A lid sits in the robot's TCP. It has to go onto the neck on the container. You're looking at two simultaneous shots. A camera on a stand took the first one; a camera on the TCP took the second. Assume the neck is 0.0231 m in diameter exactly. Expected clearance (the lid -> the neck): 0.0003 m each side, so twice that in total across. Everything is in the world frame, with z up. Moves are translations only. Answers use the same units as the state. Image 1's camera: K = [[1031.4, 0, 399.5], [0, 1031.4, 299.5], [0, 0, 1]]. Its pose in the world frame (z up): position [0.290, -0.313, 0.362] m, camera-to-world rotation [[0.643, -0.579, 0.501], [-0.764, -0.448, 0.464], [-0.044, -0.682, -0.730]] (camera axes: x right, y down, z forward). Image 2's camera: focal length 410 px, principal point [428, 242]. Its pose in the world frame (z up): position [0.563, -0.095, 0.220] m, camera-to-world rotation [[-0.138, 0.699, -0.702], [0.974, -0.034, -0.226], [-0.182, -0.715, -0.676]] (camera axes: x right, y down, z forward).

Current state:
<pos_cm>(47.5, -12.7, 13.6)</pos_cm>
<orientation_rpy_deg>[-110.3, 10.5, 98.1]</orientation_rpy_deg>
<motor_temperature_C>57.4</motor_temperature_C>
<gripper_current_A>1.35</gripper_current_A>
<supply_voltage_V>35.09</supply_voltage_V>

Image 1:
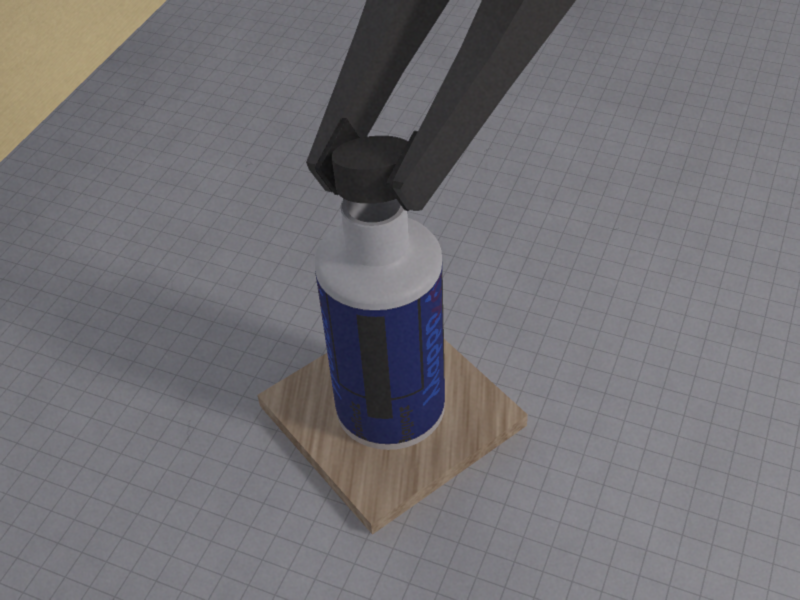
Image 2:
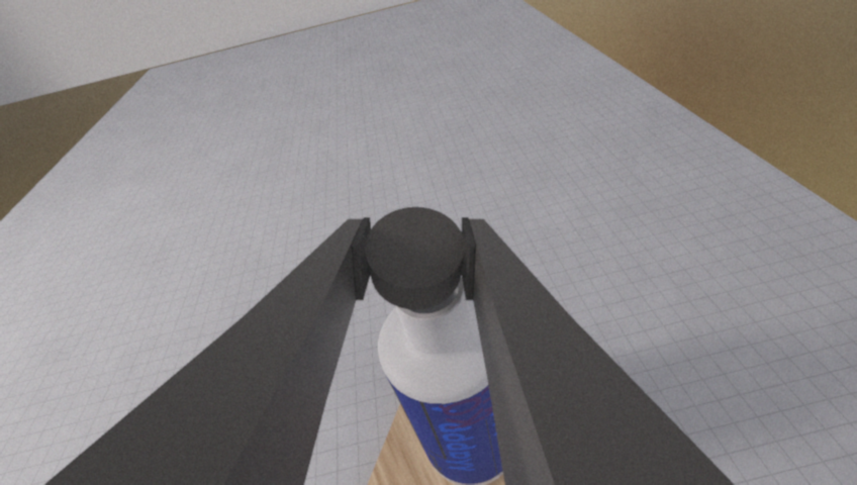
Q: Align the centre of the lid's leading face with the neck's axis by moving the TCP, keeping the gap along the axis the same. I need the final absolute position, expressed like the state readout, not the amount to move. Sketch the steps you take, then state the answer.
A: Now at (47.5, -12.7, 13.6)
Move by (0.0, 0.2, 0.0)
x: 47.5 + 0.0 = 47.5
y: -12.7 + 0.2 = -12.5
z: 13.6 + 0.0 = 13.6
Answer: (47.5, -12.5, 13.6)
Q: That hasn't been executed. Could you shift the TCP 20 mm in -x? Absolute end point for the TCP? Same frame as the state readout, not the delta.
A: (45.5, -12.7, 13.6)
